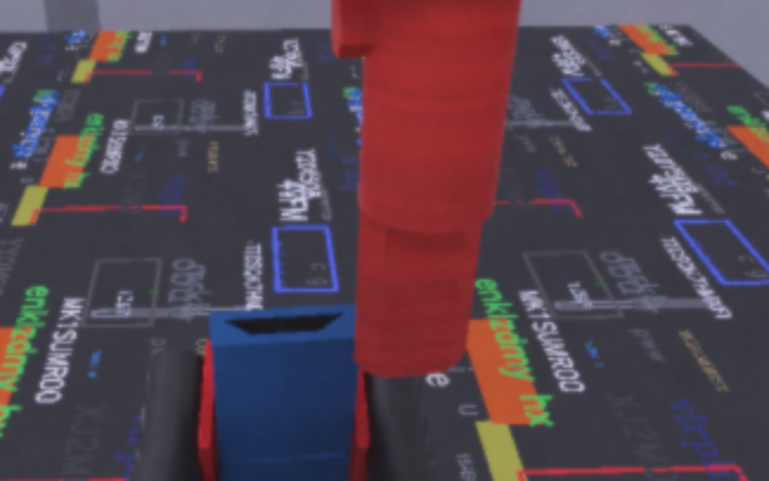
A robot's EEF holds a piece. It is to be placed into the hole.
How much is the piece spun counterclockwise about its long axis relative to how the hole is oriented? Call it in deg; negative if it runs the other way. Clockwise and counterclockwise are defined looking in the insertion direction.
+1
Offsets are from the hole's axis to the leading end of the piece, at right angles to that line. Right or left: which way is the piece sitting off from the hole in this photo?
right
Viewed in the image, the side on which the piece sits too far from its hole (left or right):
Right
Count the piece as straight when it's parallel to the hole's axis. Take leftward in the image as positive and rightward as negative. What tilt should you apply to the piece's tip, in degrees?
2°
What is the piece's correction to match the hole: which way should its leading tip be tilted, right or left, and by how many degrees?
Left, 2 degrees
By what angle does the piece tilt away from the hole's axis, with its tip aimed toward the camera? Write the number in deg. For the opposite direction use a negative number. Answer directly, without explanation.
+10
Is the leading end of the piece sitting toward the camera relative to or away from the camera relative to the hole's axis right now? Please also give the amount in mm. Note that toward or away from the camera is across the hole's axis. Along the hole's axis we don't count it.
toward, 6.2 mm
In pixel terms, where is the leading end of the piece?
(411, 370)
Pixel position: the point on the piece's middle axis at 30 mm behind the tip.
(436, 71)
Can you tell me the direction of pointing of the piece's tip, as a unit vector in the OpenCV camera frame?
[0.02, 0.80, 0.59]
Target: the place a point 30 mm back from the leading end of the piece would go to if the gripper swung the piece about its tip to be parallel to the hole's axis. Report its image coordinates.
(454, 101)
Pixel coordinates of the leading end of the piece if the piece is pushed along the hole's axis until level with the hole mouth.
(410, 376)
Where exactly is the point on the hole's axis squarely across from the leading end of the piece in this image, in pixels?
(284, 318)
